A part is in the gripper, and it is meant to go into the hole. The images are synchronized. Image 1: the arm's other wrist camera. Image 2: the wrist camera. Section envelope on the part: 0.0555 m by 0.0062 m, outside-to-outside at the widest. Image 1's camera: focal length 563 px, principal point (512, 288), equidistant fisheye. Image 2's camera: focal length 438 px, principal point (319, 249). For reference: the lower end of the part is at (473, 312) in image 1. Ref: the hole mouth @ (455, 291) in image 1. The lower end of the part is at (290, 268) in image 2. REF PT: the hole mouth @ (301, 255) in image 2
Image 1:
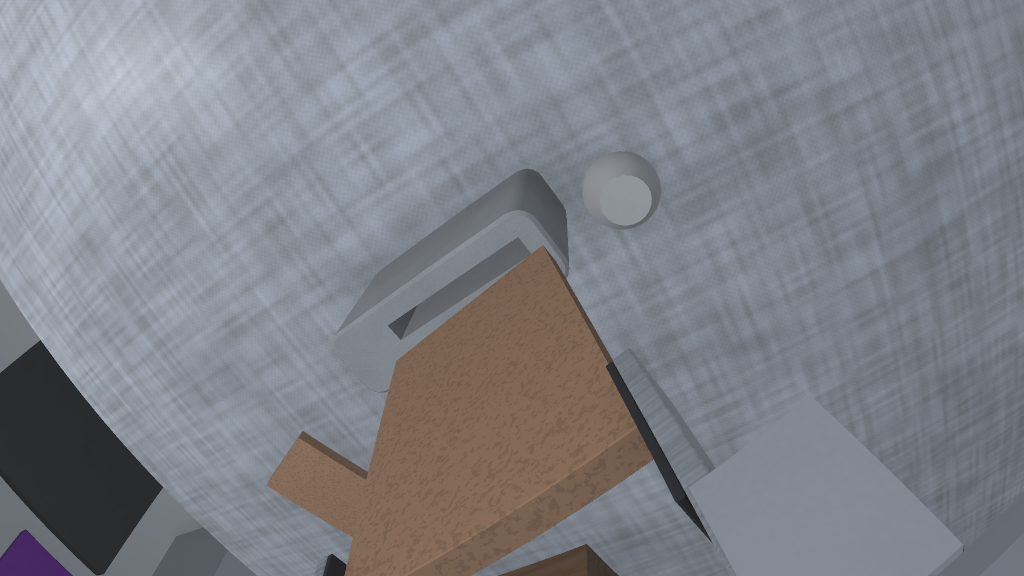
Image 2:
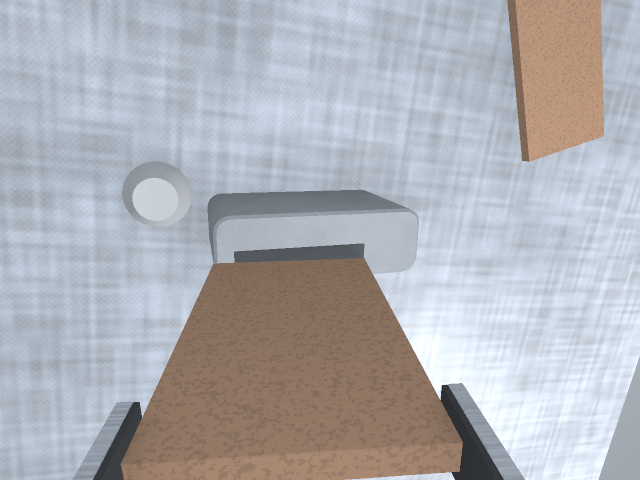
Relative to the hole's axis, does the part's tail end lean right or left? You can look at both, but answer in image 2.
left
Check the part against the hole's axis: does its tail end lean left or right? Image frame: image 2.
left
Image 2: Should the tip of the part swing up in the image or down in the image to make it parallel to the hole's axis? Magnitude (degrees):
1° down
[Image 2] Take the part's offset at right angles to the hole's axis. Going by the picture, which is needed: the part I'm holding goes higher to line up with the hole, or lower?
lower
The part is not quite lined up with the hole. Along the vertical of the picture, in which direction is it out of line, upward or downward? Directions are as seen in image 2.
Upward
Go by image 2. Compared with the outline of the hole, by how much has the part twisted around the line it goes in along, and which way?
Anticlockwise, 2°.
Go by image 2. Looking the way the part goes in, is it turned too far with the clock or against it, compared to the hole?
Against it
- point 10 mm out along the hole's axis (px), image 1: (450, 305)
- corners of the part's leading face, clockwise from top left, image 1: (396, 360), (542, 244), (555, 261), (410, 374)
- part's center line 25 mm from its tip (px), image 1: (475, 346)
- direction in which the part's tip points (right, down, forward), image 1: [-0.08, -0.30, 0.95]
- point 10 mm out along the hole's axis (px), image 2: (307, 262)
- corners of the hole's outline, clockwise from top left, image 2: (233, 251), (364, 243), (363, 258), (234, 268)
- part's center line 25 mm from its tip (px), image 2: (291, 295)
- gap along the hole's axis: 0.0215 m
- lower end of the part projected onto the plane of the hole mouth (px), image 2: (279, 252)
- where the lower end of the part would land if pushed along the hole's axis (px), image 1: (482, 281)
